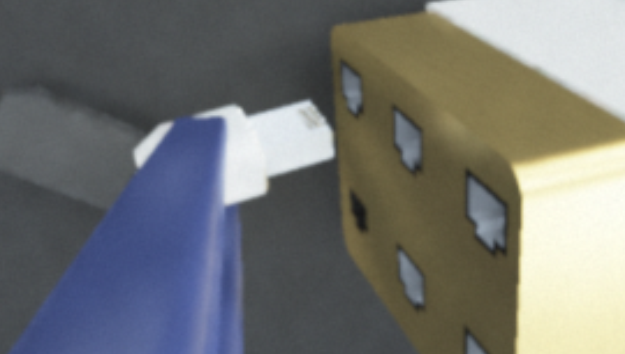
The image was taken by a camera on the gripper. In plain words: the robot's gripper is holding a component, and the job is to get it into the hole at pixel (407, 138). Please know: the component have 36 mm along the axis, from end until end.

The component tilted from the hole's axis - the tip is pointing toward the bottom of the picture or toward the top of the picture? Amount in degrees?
5.2° up
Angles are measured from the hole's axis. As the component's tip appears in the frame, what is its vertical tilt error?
Tip tilted up
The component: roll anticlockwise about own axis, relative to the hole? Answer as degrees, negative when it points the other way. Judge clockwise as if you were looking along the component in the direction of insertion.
-11.2
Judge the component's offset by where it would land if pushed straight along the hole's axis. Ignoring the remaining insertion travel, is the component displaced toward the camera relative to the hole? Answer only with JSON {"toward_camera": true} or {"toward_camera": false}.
{"toward_camera": false}
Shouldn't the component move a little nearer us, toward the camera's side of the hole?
Yes
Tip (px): (321, 128)
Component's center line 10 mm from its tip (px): (275, 141)
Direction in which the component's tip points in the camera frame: [0.91, -0.28, 0.31]
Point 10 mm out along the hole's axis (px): (359, 147)
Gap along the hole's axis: 13.9 mm
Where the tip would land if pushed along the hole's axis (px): (385, 116)
